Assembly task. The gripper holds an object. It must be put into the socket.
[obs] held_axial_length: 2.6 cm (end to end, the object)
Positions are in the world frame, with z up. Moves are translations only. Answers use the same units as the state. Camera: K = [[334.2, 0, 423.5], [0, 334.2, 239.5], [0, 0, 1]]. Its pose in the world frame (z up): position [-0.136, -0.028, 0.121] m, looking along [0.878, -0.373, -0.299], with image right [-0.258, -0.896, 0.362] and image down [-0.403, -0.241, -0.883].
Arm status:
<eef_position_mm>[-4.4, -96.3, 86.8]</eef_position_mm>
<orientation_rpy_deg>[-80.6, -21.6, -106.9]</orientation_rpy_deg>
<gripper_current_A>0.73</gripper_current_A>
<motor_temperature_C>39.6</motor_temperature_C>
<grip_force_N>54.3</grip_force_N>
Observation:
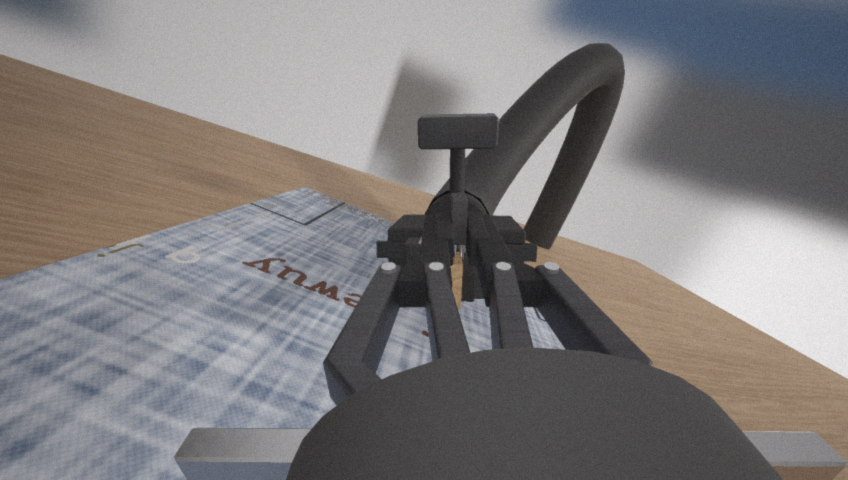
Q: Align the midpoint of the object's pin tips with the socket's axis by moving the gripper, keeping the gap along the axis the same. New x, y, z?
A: [-8.5, -93.5, 85.6]
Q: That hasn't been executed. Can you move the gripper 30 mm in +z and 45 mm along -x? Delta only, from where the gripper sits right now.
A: [-45.0, 0.0, 30.0]
